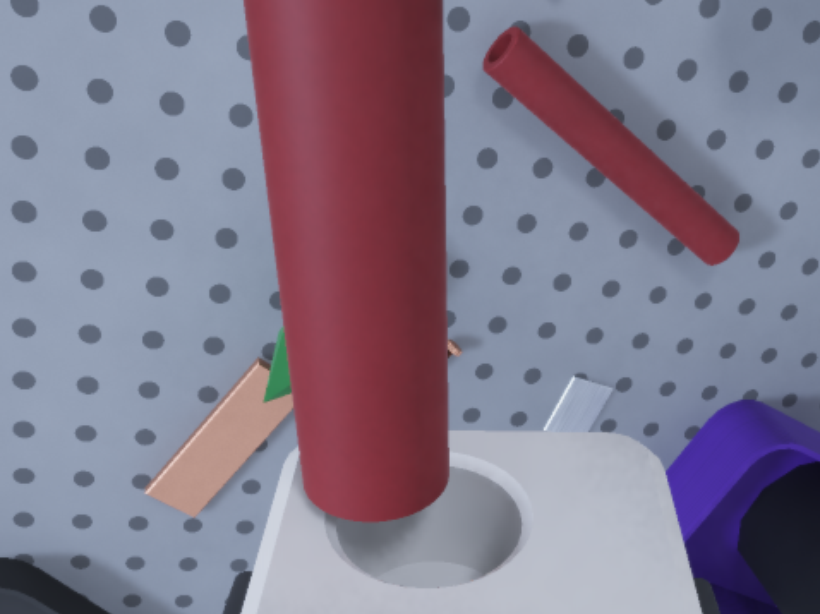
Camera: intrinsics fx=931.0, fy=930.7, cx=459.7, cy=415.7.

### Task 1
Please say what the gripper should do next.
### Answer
Shift the held object 5.7 mm right and 4.6 mm to the near side. Then guide it straight in.

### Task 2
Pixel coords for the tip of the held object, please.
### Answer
(376, 474)

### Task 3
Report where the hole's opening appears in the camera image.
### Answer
(429, 513)

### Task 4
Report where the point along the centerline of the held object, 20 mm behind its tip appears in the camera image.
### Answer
(365, 316)

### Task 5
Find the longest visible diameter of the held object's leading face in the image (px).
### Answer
146

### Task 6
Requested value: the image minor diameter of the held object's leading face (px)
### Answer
88

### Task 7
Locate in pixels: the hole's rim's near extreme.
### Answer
(434, 579)

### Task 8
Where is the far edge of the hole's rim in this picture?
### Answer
(424, 457)

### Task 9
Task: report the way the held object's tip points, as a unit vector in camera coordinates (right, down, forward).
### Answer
[0.00, 0.83, 0.56]

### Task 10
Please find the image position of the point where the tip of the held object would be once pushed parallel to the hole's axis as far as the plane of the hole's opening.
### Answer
(377, 489)

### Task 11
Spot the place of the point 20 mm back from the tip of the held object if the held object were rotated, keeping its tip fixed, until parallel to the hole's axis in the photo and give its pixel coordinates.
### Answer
(366, 317)
